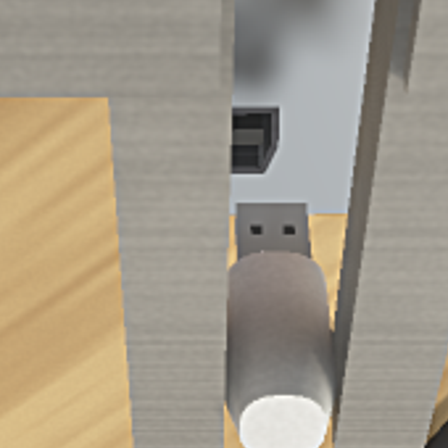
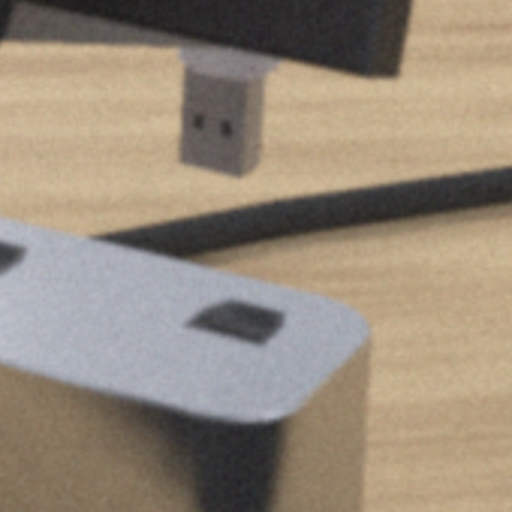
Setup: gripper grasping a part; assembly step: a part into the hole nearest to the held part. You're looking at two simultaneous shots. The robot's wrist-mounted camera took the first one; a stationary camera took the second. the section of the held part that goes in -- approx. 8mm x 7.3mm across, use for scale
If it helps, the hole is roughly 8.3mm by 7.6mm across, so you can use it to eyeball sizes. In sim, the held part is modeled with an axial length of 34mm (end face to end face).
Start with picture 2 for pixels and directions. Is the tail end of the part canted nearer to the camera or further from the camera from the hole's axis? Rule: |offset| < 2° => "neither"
neither
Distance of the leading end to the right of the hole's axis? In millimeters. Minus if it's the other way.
-2.4
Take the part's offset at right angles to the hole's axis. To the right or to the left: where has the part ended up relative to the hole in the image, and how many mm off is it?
To the left, 2.4 mm
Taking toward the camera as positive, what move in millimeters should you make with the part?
1.4 mm
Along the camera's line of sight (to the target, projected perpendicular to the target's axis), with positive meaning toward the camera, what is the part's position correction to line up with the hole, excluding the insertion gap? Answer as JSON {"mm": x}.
{"mm": 1.4}
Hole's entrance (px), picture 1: [237, 140]
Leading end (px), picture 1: [269, 228]
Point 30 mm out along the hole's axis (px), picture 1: [250, 284]
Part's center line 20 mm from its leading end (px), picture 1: [276, 336]
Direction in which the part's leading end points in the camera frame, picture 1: [0.00, -0.63, 0.77]
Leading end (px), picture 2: [224, 162]
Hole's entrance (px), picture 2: [240, 320]
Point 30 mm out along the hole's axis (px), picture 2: [249, 75]
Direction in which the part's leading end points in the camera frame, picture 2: [-0.05, 0.95, 0.32]
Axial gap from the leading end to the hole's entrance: 18.9 mm
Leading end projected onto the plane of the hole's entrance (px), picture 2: [219, 314]
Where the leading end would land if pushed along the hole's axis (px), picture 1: [260, 142]
